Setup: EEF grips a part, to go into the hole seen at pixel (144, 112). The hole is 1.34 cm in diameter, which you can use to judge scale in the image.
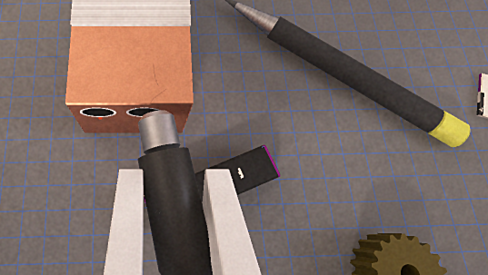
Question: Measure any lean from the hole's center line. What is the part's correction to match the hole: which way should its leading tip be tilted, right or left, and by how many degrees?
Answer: Right, 11 degrees
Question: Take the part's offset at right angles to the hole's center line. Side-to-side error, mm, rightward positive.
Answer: 3.9 mm
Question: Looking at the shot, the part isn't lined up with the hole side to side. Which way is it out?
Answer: Right
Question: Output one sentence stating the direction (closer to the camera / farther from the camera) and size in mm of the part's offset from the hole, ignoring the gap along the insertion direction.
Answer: The part is 30.0 mm closer to the camera.
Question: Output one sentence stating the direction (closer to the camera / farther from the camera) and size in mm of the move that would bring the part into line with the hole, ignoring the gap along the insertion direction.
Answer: Move it 30.0 mm farther from the camera.
